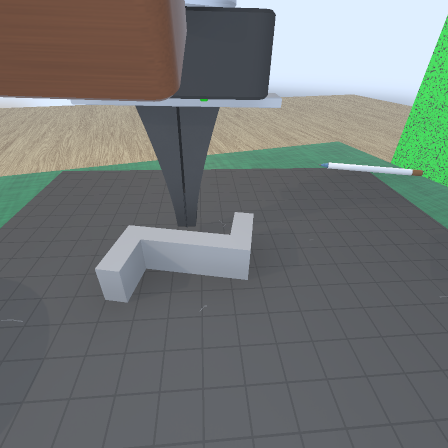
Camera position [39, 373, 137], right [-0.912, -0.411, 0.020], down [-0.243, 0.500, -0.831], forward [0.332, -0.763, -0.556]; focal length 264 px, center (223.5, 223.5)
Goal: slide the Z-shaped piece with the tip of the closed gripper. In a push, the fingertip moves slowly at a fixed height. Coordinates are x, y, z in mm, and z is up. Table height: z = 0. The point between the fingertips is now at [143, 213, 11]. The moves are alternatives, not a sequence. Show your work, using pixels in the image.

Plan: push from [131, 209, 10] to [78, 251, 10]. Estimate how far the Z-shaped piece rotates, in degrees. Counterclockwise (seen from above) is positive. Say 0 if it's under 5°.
Center of mass: [187, 252]
Path: [201, 225] to [242, 276]
Looking along the push, its line passes 25 mm left of the center of mass.
Pushing on the left turns it clockwise.
Answer: -33

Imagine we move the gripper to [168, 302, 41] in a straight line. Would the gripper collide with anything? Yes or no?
Path of the gripper's tip: [187, 223] to [67, 247]
Height above the table: 11 mm to 41 mm
After 31 mm, a finger hits the Z-shaped piece at [144, 226].
Answer: Yes

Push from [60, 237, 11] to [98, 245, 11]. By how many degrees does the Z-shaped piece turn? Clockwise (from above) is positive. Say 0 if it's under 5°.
Center of mass: [187, 252]
Path: [275, 270] to [220, 260]
Looking along the push, its line passes 1 mm left of the center of mass.
That leaves almost no lever to turn it.
Answer: 0

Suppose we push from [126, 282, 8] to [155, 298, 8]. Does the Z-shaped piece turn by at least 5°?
Center of mass: [187, 252]
Path: [155, 287] to [103, 289]
Looking along the push, its line passes 27 mm left of the center of mass.
Pushing on the left turns it clockwise.
Answer: Yes

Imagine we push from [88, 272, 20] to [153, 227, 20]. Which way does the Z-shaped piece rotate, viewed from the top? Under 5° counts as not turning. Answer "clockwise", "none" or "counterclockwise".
Center of mass: [187, 252]
Path: [216, 281] to [167, 219]
The line of the push goes through the center of mass.
The fingertip meets that side 39° from head-on, so it slides along it, and the force ends up right of the center of mass.
That turns it counterclockwise.
Answer: counterclockwise

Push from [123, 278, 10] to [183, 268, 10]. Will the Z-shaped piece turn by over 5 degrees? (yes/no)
Center of mass: [187, 252]
Path: [162, 281] to [104, 247]
Looking along the push, its line passes 29 mm left of the center of mass.
Pushing on the left turns it clockwise.
Answer: yes

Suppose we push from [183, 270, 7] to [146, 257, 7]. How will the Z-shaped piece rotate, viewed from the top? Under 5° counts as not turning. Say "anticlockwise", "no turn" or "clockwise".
Center of mass: [187, 252]
Path: [102, 252] to [153, 256]
The line of the push goes through the center of mass.
That leaves almost no lever to turn it.
Answer: no turn

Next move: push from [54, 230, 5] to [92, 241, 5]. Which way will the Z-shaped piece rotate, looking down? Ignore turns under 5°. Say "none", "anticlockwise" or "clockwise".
Center of mass: [187, 252]
Path: [284, 272] to [228, 266]
Looking along the push, its line passes 1 mm left of the center of mass.
That leaves almost no lever to turn it.
Answer: none
